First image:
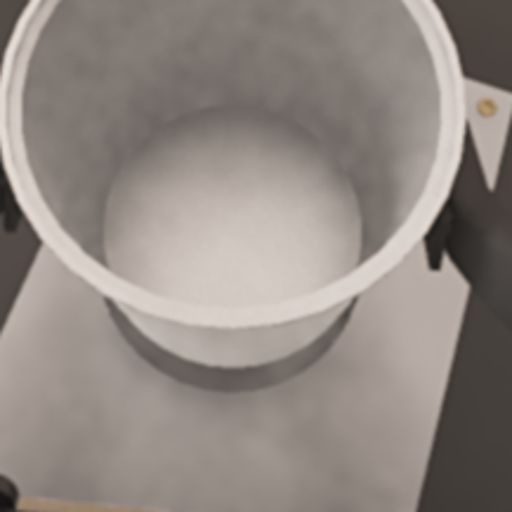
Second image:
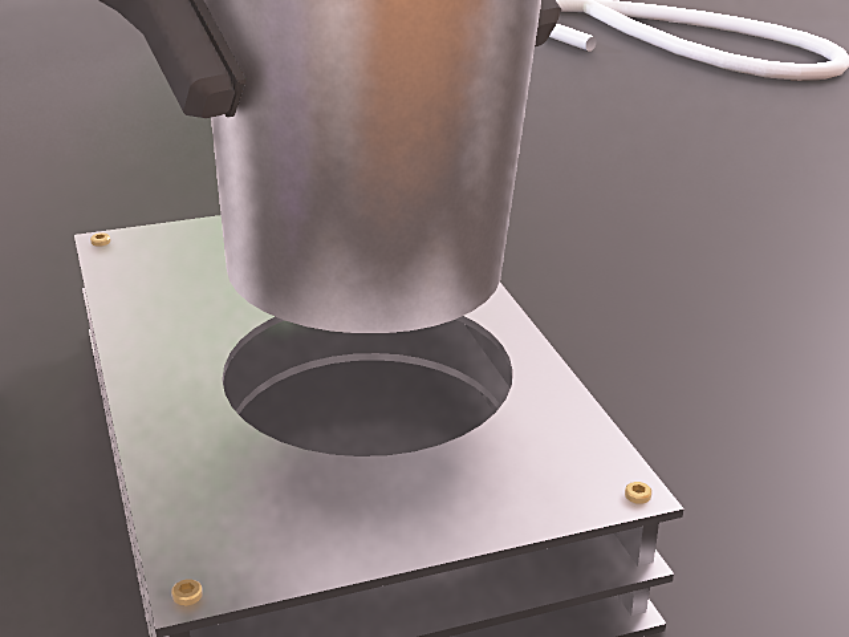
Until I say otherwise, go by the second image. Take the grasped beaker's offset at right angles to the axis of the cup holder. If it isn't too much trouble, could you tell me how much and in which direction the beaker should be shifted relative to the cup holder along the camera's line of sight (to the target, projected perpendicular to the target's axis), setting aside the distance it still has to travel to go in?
1.0 mm toward the camera

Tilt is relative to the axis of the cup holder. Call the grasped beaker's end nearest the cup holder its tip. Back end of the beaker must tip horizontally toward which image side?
Left
